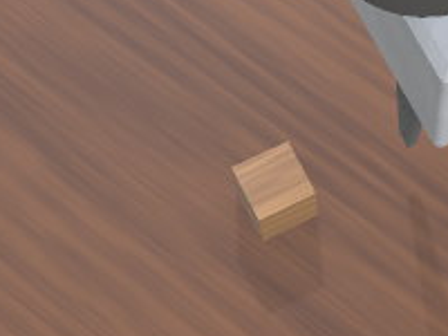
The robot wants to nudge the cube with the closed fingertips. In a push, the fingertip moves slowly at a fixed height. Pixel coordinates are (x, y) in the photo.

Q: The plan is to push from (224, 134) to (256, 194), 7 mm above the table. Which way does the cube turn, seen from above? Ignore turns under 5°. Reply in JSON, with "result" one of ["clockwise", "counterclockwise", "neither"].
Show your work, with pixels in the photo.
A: In the photo, it goes mostly down.
The center of mass is at (275, 191). Projected to the push's height, it's at (275, 196).
The push's line passes left of the center of mass.
Pushing down, left of the center of mass, turns it counterclockwise.
Answer: {"result": "counterclockwise"}
